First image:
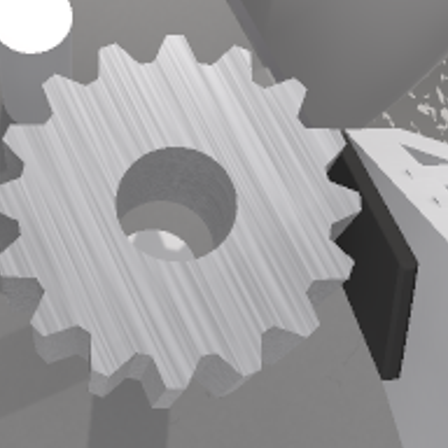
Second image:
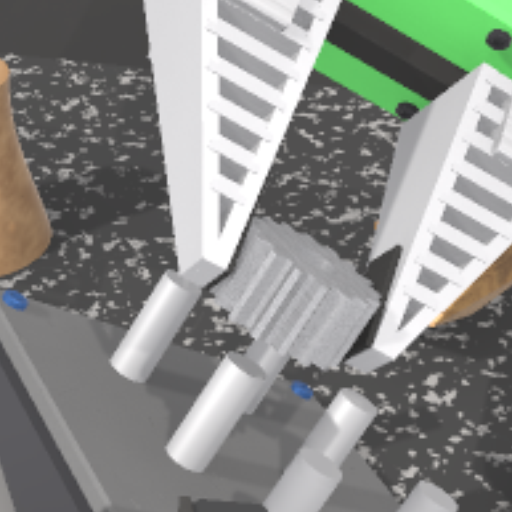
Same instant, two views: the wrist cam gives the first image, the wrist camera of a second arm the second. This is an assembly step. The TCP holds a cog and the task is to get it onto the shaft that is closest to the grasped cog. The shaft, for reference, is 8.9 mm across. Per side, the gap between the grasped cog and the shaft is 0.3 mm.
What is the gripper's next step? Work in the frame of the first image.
It's lined up and straight, so push it straight on.
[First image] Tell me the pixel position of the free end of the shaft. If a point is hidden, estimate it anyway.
[152, 272]
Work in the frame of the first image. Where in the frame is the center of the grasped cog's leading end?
[161, 250]
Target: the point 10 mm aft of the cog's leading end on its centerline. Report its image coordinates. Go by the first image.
[171, 221]
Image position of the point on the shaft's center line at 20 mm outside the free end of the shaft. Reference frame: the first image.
[169, 218]
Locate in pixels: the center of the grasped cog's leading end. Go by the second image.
[273, 323]
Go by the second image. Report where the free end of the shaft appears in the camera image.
[247, 365]
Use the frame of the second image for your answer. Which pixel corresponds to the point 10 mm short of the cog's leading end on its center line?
[301, 281]
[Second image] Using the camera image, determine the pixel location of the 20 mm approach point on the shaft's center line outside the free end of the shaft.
[302, 282]
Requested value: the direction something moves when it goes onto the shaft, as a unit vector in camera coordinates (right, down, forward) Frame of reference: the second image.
[-0.50, 0.79, 0.35]
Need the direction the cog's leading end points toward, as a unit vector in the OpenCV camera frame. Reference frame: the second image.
[-0.50, 0.79, 0.35]
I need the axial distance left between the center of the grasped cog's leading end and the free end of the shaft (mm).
9.9
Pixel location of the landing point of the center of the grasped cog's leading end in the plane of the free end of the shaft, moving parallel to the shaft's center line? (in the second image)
[246, 364]
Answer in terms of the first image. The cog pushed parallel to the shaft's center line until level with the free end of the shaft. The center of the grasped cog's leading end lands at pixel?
[154, 273]
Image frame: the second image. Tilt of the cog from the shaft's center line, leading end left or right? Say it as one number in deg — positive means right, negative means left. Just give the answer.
0
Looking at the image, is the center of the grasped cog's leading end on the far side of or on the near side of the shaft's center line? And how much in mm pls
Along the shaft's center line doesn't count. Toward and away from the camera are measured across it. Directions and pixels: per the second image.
0.1 mm to the far side
